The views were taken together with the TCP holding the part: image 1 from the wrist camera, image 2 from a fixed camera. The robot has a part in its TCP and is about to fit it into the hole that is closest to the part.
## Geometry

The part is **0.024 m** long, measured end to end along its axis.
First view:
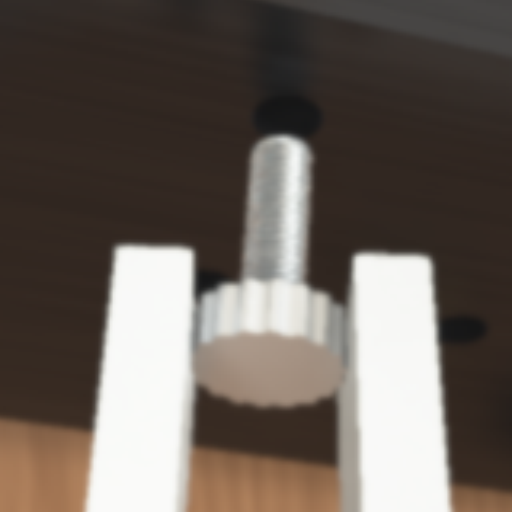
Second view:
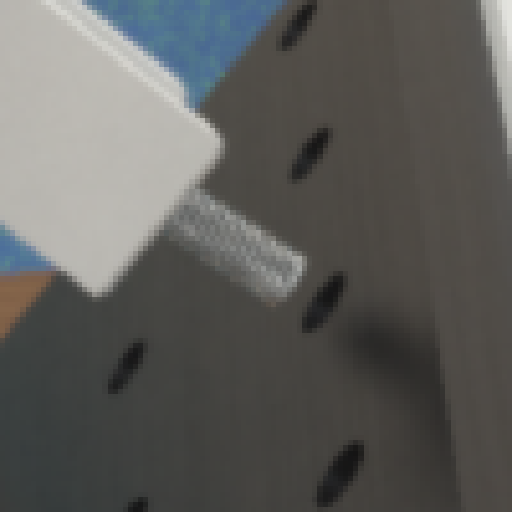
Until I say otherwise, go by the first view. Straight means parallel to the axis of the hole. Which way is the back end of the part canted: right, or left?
It's canted left.
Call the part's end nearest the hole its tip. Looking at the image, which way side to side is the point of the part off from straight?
Right
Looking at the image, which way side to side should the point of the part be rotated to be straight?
Left
